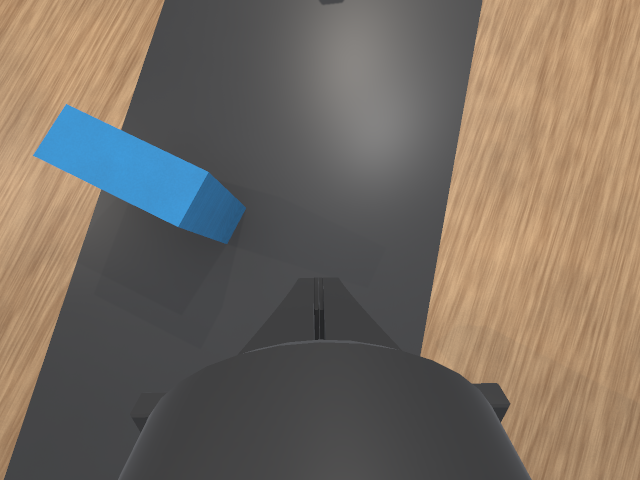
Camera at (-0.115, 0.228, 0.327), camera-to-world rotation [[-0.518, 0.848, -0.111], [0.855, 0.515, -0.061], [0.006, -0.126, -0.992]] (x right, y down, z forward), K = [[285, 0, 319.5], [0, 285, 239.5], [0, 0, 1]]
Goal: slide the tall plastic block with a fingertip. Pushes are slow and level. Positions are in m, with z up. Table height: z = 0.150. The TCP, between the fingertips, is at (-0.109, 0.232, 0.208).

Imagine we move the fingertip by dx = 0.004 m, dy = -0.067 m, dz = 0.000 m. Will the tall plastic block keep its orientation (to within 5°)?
Yes.

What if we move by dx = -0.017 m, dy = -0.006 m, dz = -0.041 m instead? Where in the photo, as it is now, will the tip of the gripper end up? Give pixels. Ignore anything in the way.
(324, 256)

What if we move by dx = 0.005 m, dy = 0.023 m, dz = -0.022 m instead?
(354, 324)

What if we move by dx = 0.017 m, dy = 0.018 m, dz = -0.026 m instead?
(333, 339)

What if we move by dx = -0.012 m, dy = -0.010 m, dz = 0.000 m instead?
(313, 255)

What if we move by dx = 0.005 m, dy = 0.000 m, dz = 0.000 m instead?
(312, 303)

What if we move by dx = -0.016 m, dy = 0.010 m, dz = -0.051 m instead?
(346, 274)

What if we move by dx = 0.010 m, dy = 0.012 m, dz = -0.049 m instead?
(327, 314)
